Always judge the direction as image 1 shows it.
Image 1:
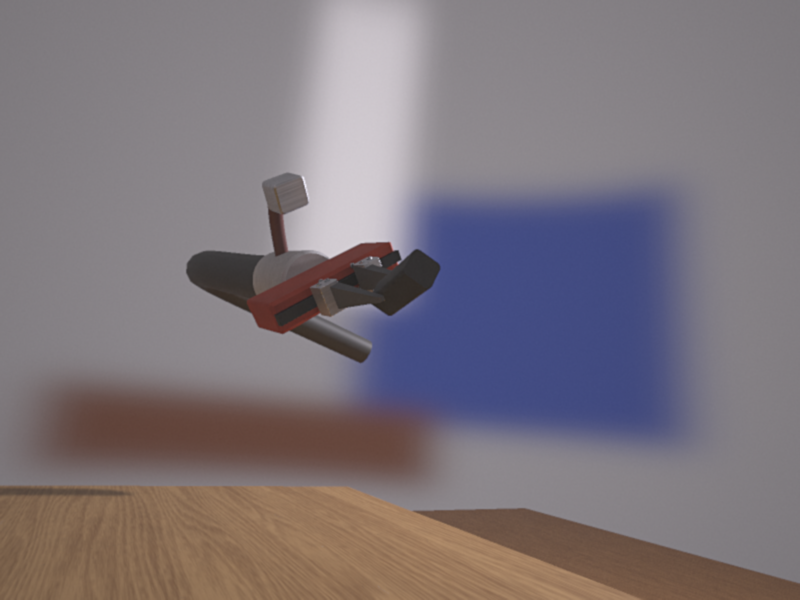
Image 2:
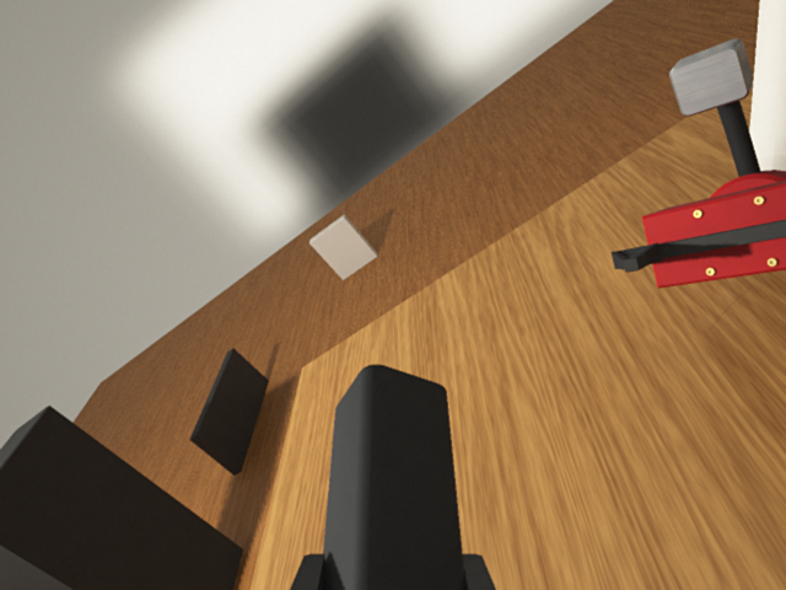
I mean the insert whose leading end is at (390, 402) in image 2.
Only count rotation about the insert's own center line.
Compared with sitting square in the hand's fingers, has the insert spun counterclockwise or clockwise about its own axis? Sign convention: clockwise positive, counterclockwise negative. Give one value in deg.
-26

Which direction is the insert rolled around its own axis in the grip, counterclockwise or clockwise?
Counterclockwise
